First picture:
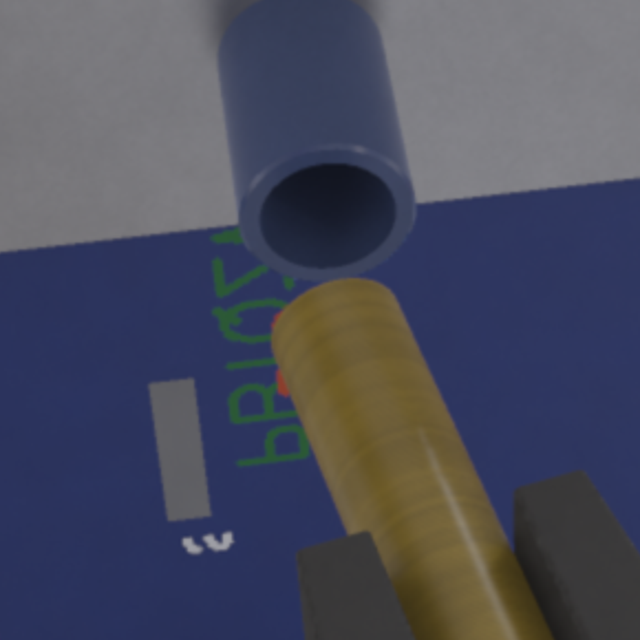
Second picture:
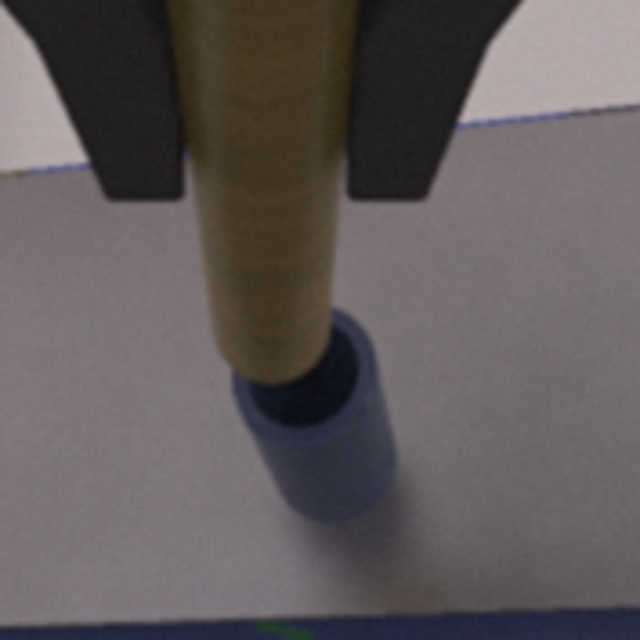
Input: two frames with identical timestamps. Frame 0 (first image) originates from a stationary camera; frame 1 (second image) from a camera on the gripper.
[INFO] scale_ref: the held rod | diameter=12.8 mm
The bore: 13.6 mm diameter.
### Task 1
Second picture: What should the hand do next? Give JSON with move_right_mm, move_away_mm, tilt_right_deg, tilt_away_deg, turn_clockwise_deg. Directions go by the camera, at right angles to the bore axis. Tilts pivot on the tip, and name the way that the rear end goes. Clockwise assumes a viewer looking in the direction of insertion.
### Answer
{"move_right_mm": 1.5, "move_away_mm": 1.1, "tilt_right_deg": -9, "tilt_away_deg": 7, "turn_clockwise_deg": 0}
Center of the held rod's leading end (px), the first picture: (335, 328)
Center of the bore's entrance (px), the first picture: (328, 216)
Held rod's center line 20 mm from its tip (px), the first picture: (401, 478)
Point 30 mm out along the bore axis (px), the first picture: (364, 426)
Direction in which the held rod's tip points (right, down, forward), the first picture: [-0.33, -0.66, 0.67]
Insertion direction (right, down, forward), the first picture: [-0.15, -0.65, 0.75]
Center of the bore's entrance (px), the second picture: (302, 372)
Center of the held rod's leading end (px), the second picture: (270, 323)
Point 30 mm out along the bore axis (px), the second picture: (249, 222)
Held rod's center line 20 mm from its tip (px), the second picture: (268, 222)
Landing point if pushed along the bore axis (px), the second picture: (294, 386)
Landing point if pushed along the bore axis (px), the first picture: (319, 229)
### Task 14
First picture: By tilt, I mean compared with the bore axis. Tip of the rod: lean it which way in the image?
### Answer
Right
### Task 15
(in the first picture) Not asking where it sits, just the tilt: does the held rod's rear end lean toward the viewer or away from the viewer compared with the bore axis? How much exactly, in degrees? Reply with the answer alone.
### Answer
5° away
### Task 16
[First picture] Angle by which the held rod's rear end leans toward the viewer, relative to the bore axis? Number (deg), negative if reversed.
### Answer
-5
